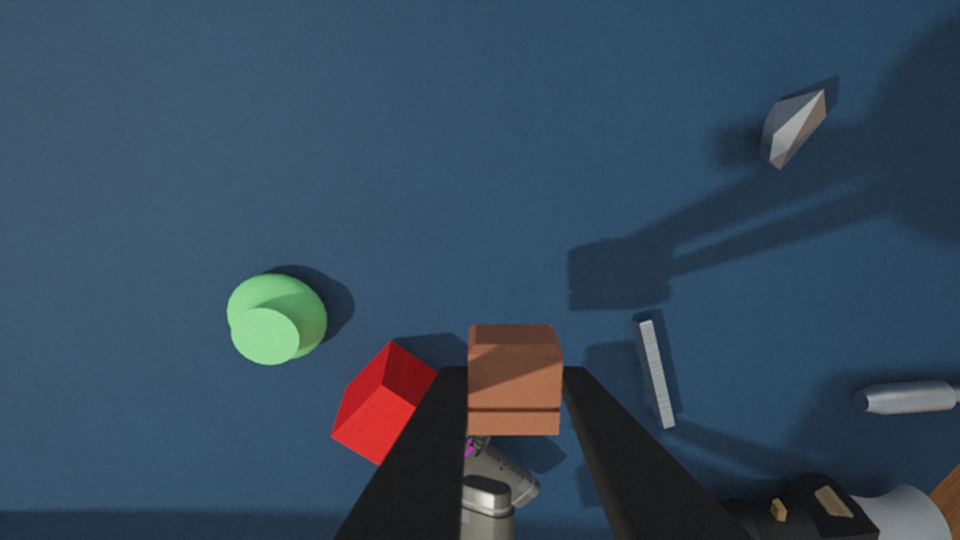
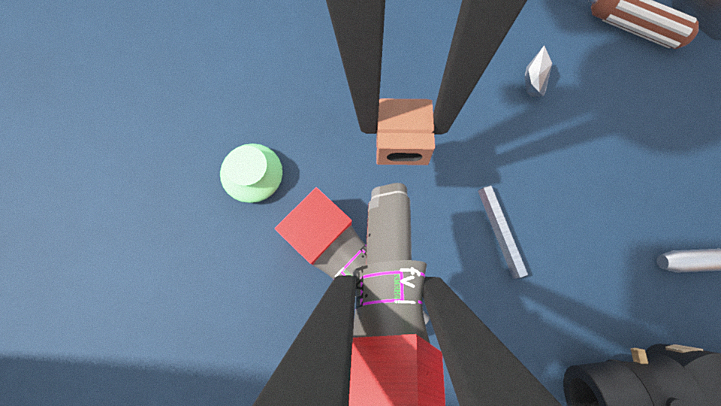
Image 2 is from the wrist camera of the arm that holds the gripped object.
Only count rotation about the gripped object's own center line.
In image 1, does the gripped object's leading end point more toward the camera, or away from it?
toward

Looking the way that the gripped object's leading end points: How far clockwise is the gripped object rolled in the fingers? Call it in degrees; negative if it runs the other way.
-25.8
